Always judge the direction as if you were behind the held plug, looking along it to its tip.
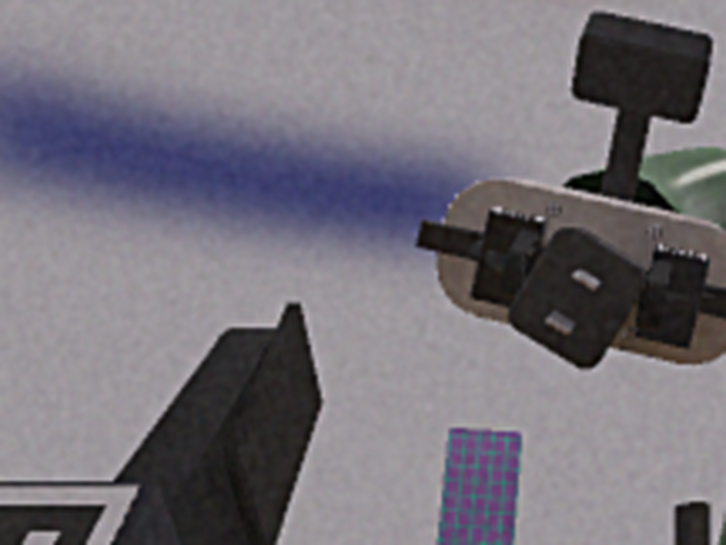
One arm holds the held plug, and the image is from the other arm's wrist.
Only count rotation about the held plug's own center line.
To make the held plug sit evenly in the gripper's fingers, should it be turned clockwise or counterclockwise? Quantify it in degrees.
Clockwise, 18°
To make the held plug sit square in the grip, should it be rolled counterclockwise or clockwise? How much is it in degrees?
Clockwise, 18°
